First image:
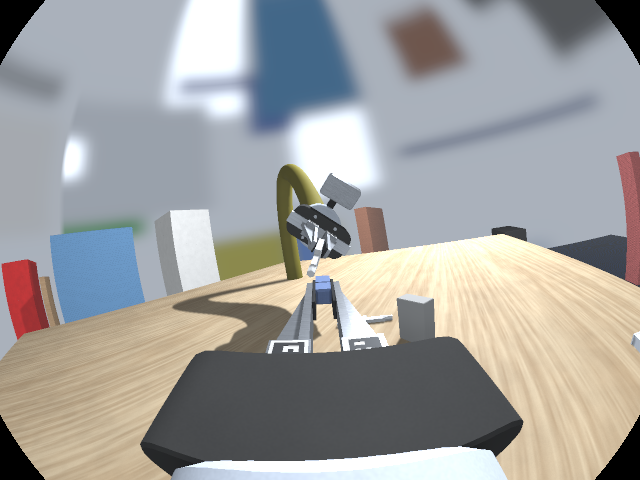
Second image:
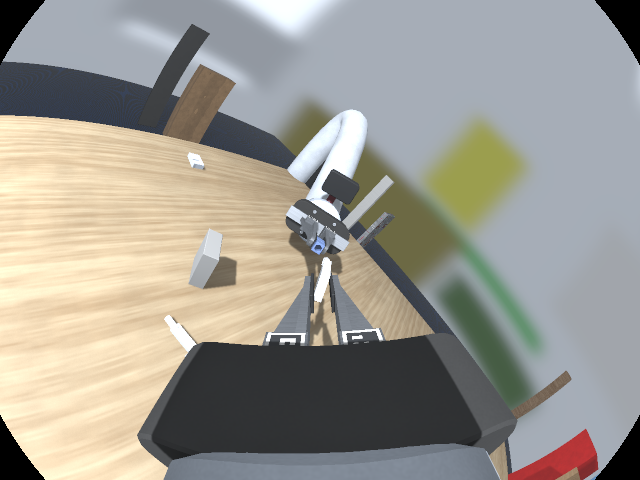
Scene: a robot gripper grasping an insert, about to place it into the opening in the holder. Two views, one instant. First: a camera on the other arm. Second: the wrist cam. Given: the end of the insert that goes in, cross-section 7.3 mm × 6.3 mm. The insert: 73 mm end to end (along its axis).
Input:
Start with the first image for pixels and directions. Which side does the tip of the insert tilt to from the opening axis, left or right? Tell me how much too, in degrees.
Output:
7 deg left

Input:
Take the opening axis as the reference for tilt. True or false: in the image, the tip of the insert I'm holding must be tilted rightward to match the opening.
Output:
True

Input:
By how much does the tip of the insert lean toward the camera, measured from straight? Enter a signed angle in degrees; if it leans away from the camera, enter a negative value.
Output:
-3°

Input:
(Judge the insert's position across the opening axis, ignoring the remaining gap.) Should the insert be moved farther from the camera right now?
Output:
No

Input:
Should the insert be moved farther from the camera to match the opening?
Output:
No
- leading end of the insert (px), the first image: (310, 273)
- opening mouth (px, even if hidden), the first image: (322, 282)
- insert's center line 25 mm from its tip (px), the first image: (314, 262)
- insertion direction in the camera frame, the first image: [0.01, 0.23, -0.97]
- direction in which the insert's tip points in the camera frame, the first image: [-0.11, 0.27, -0.96]
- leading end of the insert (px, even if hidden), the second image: (326, 260)
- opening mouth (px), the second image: (318, 248)
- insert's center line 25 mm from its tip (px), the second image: (324, 267)
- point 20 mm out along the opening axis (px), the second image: (318, 254)
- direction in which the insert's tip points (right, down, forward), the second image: [0.07, -0.16, 0.98]
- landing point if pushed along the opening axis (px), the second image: (325, 253)
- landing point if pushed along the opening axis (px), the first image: (309, 284)

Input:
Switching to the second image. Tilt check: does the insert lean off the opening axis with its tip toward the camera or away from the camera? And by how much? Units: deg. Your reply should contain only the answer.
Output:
6 deg away

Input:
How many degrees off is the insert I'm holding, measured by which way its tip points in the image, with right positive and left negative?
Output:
4°

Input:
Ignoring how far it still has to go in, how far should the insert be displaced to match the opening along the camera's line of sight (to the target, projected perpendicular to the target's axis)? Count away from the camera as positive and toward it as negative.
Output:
-6.3 mm

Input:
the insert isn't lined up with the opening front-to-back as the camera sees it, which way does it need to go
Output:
forward, toward the camera

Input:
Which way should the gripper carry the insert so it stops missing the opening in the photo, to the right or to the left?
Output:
It should carry it to the left.

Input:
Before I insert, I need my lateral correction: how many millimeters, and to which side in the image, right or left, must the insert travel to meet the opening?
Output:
7.3 mm, left
